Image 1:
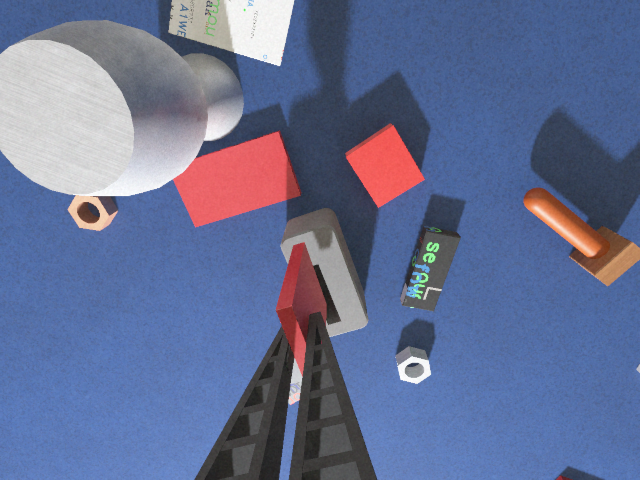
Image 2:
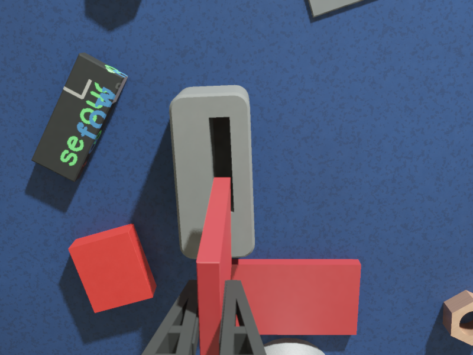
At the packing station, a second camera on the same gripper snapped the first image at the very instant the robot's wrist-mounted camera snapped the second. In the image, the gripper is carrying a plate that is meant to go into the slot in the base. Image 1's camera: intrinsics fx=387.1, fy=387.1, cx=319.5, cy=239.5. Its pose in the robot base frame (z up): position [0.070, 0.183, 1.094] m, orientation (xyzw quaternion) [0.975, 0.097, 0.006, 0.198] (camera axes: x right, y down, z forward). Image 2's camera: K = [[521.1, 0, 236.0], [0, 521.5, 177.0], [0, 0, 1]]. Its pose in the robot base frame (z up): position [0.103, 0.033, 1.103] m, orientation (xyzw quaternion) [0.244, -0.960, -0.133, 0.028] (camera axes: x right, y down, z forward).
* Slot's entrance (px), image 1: (323, 295)
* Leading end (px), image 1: (310, 275)
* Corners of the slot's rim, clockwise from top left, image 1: (304, 268), (318, 264), (341, 321), (328, 325)
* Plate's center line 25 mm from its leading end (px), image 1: (307, 299)
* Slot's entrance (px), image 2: (221, 166)
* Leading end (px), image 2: (223, 222)
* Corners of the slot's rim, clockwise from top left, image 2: (208, 117), (229, 116), (234, 212), (214, 213)
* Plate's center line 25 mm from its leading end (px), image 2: (218, 254)
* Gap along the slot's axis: 10 mm
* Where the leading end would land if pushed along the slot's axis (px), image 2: (224, 213)
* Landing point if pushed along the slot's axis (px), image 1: (311, 266)

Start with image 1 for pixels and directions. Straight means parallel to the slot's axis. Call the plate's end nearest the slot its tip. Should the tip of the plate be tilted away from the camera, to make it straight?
No

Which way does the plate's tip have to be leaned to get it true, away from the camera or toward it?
Toward

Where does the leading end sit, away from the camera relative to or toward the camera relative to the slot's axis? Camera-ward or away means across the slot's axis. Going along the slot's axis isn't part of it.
Toward

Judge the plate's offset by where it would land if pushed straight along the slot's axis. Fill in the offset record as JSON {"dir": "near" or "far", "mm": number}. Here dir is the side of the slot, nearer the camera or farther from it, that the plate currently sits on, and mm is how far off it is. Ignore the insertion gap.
{"dir": "near", "mm": 17}

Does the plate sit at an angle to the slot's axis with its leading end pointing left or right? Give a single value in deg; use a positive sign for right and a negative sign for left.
0

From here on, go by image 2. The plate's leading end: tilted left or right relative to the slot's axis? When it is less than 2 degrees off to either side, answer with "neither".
neither

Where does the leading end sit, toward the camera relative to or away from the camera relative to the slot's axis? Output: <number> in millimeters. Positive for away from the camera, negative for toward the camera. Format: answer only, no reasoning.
18

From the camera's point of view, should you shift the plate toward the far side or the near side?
The near side
